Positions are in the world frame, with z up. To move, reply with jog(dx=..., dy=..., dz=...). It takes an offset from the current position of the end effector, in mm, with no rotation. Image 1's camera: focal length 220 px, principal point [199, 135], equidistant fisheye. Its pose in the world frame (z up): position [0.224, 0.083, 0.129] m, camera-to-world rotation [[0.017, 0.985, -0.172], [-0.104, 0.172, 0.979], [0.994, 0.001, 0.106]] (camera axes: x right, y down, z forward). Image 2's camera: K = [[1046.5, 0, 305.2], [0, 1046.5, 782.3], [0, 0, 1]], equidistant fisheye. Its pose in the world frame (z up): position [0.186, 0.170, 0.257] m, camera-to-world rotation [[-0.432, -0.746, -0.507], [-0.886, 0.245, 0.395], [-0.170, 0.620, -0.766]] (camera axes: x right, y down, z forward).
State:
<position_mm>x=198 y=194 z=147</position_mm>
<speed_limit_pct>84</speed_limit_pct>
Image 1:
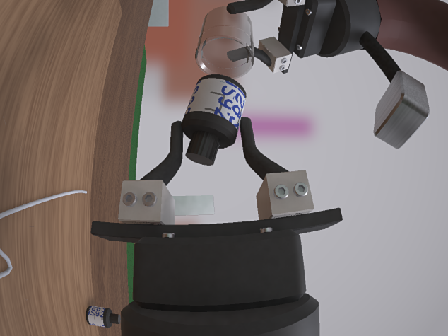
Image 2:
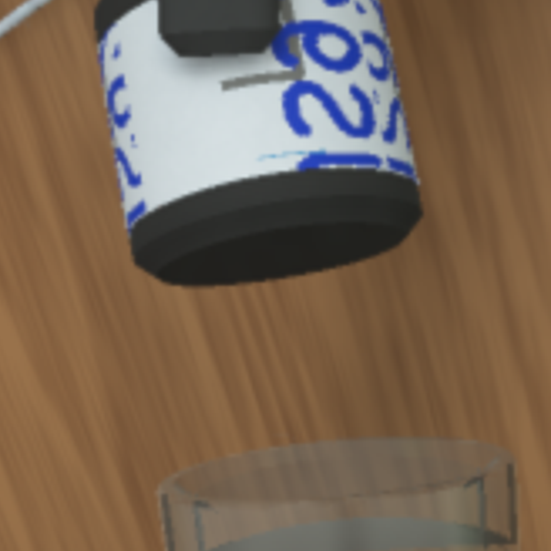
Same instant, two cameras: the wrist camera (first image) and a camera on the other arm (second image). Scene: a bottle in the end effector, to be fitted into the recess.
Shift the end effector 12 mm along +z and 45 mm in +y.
jog(dx=0, dy=45, dz=12)
